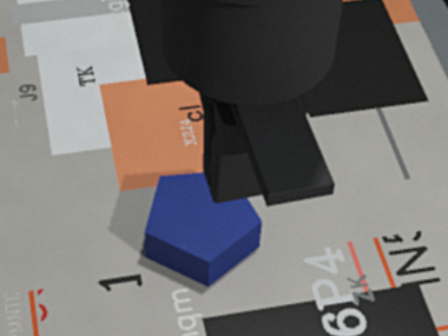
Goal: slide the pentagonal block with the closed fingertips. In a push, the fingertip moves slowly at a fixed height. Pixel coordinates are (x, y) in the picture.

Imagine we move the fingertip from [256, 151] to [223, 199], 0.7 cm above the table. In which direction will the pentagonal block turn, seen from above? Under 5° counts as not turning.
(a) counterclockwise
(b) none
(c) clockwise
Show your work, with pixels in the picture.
In the picture, it goes mostly down.
The center of mass is at [200, 224]. Projected to the push's height, it's at [200, 229].
The push's line passes through the center of mass.
Pushing down, through the center of mass, slides it with almost no turn.
Answer: b
